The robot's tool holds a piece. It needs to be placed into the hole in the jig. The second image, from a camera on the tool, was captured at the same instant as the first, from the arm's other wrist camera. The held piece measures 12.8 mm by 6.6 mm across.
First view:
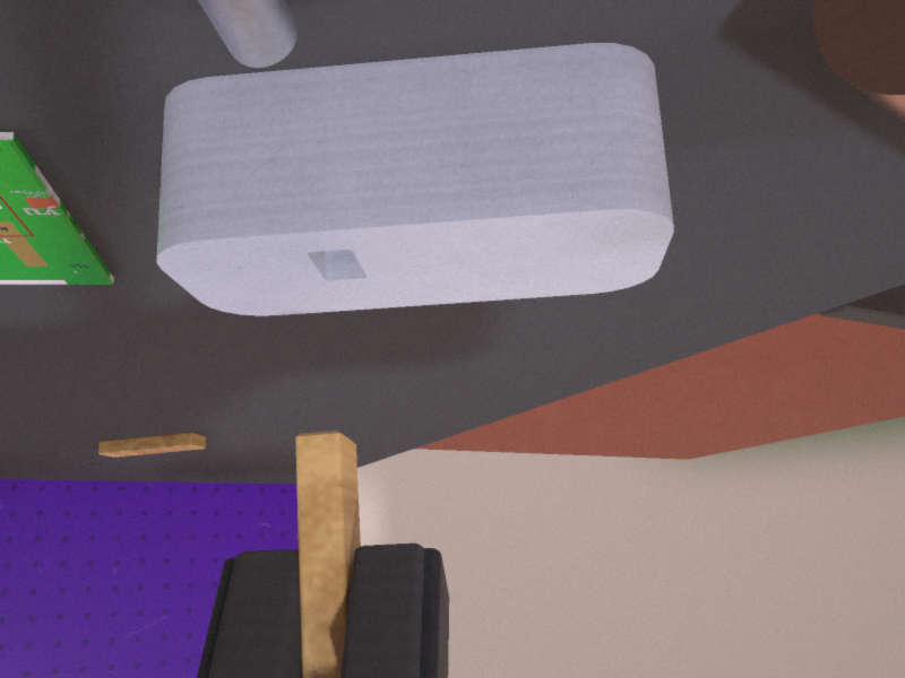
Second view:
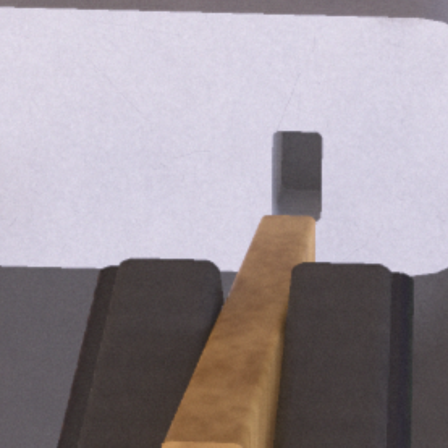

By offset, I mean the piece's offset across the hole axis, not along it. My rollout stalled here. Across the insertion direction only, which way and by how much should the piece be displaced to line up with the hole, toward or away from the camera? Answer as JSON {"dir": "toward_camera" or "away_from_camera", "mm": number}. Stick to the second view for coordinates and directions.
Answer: {"dir": "toward_camera", "mm": 1.1}

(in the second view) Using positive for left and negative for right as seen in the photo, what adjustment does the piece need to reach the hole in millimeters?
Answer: +1.9 mm

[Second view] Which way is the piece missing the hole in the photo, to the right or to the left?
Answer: It's missing it to the right.

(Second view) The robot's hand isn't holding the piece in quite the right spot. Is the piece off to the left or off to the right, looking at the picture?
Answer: It's off to the right.

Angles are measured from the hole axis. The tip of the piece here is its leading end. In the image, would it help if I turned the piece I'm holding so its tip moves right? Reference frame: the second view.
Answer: No
